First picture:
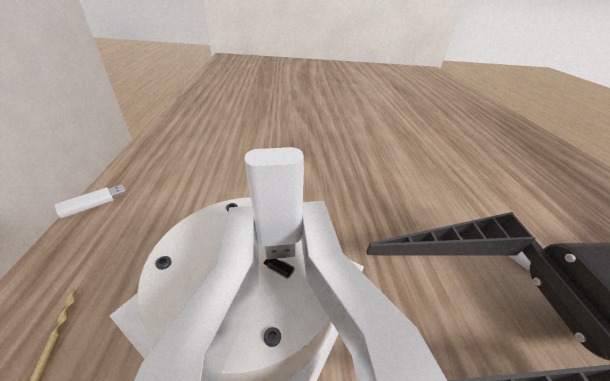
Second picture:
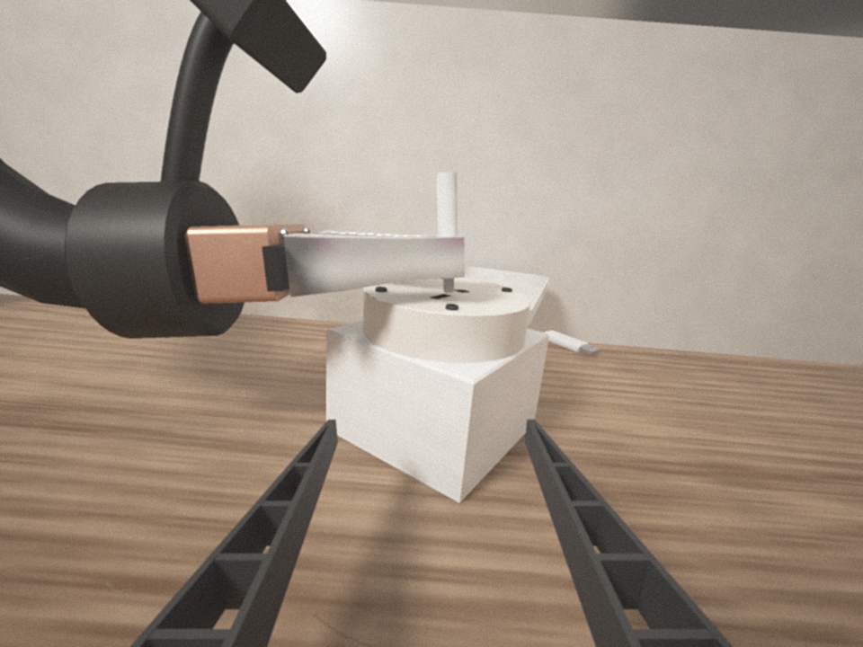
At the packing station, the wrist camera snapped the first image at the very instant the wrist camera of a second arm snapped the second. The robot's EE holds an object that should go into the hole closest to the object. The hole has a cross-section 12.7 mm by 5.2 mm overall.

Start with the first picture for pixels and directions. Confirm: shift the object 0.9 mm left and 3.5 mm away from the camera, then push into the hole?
Not yet. That move goes the wrong way. Tilt the object's rear end 3° right and 6° away from the camera, pivoting on its lower end. Turn it 38° clockwise, as seen from its rear end. Shift the object 0.9 mm left and 3.5 mm toward the camera. Then slide it straight in.
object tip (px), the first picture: [280, 253]
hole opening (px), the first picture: [278, 266]
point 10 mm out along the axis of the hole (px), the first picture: [278, 250]
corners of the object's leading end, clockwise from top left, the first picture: [266, 250], [294, 247], [295, 257], [266, 259]
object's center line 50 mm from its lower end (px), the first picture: [274, 159]
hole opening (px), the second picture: [440, 296]
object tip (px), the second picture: [448, 290]
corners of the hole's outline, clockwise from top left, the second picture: [428, 297], [443, 293], [452, 295], [437, 299]
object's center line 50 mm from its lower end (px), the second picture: [447, 176]
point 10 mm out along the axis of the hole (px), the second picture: [442, 275]
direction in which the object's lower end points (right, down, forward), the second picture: [0.02, 0.97, 0.25]
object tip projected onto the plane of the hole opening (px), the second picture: [447, 297]
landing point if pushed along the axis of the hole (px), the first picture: [280, 259]
